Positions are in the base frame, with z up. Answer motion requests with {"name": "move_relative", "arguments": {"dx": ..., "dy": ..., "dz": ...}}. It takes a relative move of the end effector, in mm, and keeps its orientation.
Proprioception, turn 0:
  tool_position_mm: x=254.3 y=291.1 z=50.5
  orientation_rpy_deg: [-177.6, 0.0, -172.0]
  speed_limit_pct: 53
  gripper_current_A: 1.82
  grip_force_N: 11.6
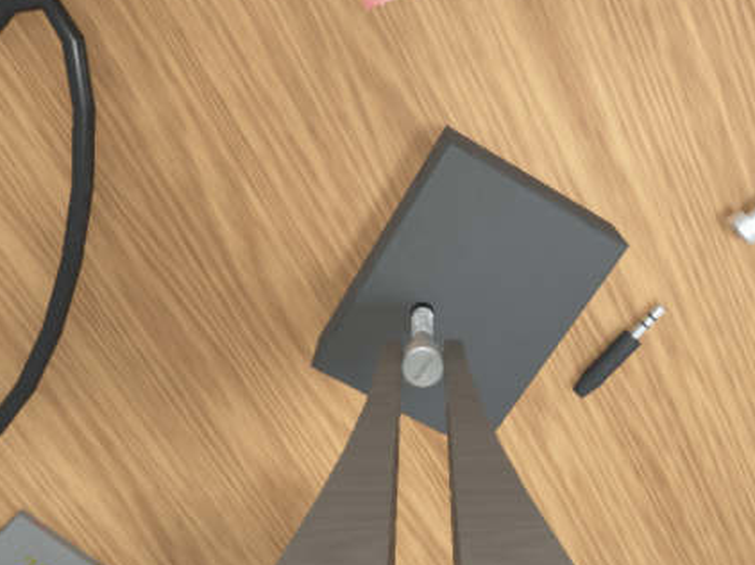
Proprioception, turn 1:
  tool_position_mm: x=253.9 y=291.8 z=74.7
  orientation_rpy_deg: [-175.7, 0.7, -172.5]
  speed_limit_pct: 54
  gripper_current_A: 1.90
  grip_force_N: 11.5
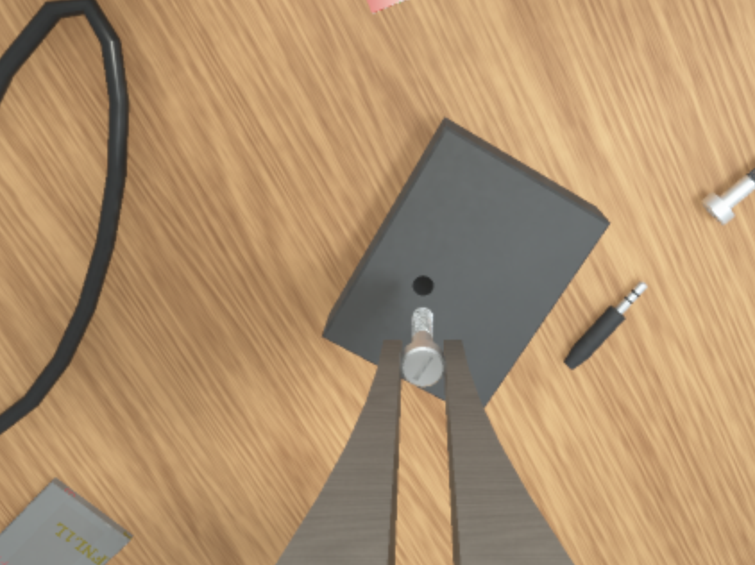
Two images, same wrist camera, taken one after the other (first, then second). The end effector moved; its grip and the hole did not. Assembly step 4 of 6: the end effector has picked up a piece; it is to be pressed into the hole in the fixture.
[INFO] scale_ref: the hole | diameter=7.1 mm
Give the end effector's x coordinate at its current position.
253.9 mm
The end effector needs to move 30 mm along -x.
{"name": "move_relative", "arguments": {"dx": -30.0, "dy": 0.0, "dz": 0.0}}
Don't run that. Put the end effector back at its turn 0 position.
{"name": "move_relative", "arguments": {"dx": 0.4, "dy": -0.7, "dz": -24.2}}
